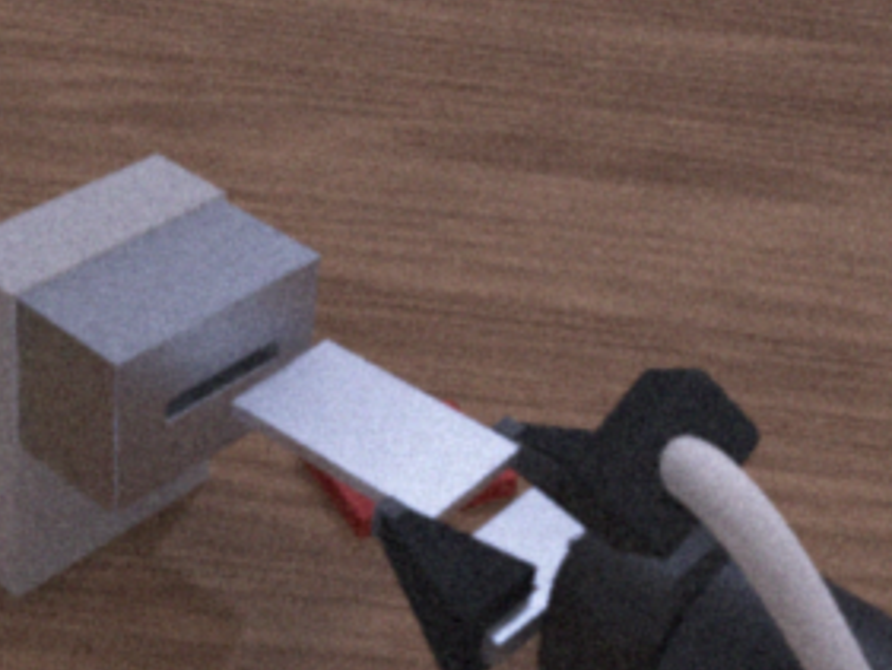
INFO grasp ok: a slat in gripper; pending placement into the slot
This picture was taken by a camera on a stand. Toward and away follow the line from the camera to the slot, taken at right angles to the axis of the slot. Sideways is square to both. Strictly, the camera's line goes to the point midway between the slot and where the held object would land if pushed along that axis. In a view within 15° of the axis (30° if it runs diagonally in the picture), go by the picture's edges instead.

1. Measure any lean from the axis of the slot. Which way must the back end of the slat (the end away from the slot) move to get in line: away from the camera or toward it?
Toward it
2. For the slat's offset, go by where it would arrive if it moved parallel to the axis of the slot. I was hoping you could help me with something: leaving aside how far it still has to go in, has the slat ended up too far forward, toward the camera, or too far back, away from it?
back
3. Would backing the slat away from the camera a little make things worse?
Yes
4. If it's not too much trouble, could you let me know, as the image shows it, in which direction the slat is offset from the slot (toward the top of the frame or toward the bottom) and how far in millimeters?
Toward the top of the frame, 10 mm
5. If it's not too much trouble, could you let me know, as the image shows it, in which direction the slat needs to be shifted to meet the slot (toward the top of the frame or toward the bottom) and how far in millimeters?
Toward the bottom of the frame, 10 mm
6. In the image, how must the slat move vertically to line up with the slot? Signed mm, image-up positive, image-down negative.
-10 mm
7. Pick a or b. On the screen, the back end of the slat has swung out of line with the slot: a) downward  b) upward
b
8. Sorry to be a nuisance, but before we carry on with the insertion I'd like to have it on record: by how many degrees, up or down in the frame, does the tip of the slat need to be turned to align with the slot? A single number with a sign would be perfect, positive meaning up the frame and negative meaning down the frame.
+2°
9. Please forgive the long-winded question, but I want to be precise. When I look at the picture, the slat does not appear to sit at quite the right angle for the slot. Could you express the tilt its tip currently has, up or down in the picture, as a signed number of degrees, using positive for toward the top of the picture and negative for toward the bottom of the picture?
-2°
